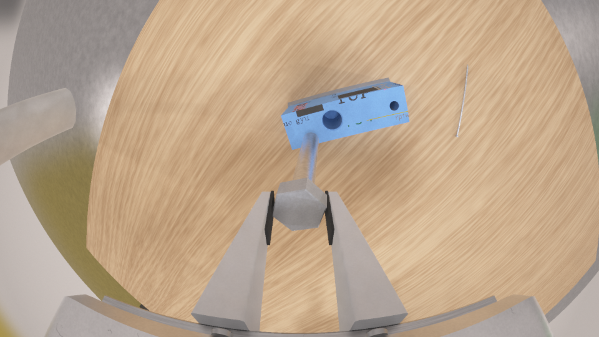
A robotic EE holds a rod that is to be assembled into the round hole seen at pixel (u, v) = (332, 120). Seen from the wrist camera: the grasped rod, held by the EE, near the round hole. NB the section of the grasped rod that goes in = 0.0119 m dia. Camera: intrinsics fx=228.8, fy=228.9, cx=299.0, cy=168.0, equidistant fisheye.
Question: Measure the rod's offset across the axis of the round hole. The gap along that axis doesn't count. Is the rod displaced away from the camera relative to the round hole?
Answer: Yes

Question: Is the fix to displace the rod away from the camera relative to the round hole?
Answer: No

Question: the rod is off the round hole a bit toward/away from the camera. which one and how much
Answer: away, 13.7 mm

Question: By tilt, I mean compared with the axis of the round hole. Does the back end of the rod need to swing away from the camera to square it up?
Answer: No

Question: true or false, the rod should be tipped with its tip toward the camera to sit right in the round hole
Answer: false

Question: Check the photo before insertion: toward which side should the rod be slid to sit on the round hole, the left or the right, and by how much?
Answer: The right, 15.0 mm

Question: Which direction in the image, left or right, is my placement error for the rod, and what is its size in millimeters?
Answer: Left, 15.0 mm
